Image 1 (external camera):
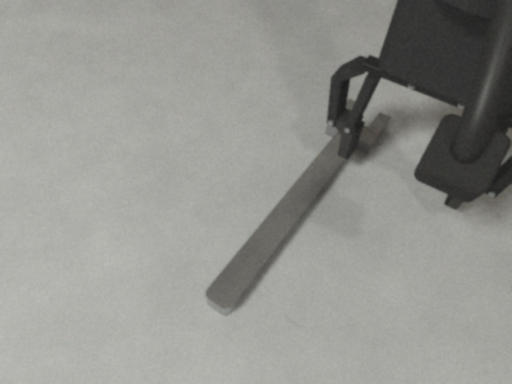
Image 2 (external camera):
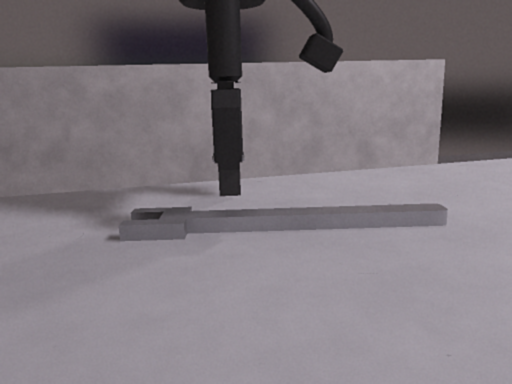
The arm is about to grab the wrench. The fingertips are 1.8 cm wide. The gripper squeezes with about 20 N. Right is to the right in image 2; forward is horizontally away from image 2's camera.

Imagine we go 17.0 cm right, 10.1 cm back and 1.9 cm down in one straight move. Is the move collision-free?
No
